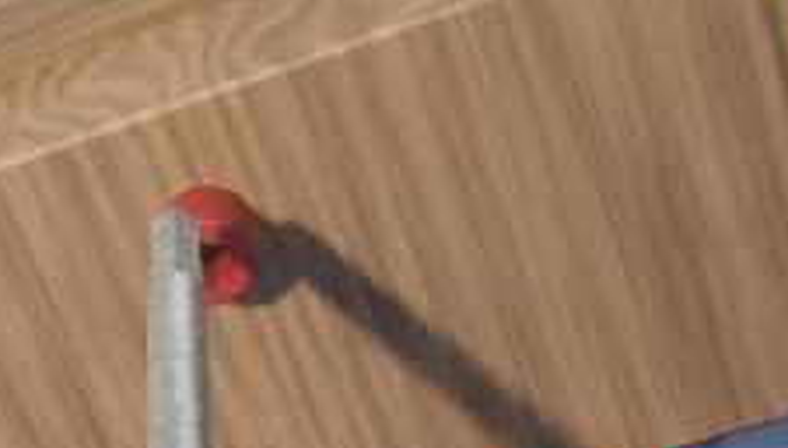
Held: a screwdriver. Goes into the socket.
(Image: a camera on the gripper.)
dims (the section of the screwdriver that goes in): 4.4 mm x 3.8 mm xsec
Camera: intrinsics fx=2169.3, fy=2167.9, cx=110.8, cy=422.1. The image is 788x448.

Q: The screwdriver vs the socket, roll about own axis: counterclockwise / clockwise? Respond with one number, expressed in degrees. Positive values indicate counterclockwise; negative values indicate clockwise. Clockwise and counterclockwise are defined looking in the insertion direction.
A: -19.9

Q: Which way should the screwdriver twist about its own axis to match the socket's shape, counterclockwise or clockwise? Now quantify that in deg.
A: Counterclockwise, 19.9°

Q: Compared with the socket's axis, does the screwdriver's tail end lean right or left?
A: Right

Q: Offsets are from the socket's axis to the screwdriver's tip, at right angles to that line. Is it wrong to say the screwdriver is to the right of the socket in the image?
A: Yes

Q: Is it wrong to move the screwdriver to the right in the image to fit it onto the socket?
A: No

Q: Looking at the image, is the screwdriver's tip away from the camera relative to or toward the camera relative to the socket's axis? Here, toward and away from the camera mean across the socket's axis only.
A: Toward
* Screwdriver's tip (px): (174, 230)
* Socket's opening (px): (206, 265)
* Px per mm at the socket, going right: 12.2
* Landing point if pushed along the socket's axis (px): (176, 183)
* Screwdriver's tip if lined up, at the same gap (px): (205, 314)
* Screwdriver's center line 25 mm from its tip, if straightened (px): (165, 410)
